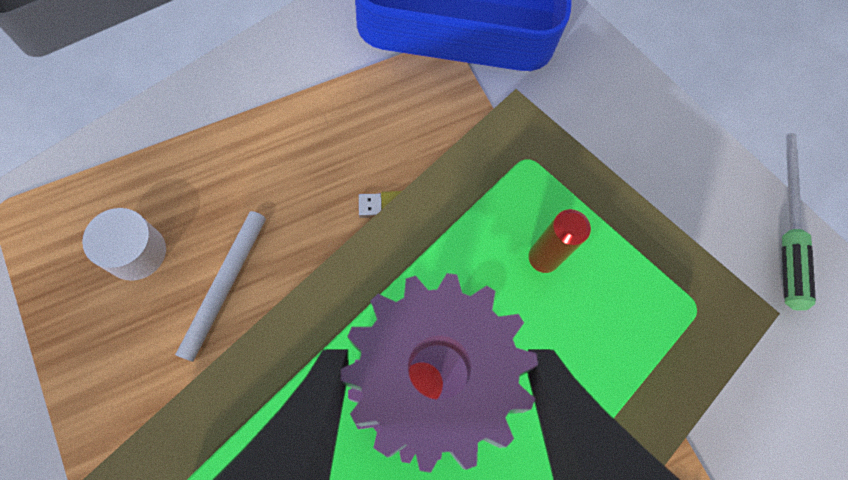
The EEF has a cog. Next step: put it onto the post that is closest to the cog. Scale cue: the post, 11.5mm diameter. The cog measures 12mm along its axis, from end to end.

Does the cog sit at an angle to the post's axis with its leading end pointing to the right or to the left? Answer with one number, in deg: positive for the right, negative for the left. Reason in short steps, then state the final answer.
Leading end at [438, 374]
10 mm back along its center line: [439, 368]
If it were straight, that would be at [442, 369]
The difference has a component of 3.1 px to the left
At about 4.55 px/mm, that's 3.1 / 4.55 = 0.7 mm
Its tail end leans asin(0.7 / 10) = 4° that way, so its leading end points to the right
Final answer: 4

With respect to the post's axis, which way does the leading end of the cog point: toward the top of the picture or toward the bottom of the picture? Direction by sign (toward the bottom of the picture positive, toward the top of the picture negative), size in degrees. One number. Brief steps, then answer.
Leading end at [438, 374]
10 mm back along its center line: [439, 368]
If it were straight, that would be at [442, 369]
The difference has a component of 1.3 px toward the top of the picture
At about 4.66 px/mm, that's 1.3 / 4.66 = 0.3 mm
Its tail end leans asin(0.3 / 10) = 2° that way, so its leading end points toward the bottom of the picture
Final answer: 2

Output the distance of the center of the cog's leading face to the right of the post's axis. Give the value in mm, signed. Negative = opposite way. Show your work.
Leading end at [438, 374], post at [422, 383]
Gap along the axis ≈ 20.4 mm
Pushed straight on, it lands at [431, 381]
Its miss has a component of 8.9 px to the right
Scale that way ≈ 3.72 px/mm
Offset = 8.9 / 3.72 = 2.4 mm
Final answer: 2.4
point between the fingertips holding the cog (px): [437, 359]
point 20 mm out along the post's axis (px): [427, 376]
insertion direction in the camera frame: [-0.07, 0.32, 0.95]
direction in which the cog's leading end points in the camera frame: [0.00, 0.35, 0.94]
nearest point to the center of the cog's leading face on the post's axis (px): [428, 376]
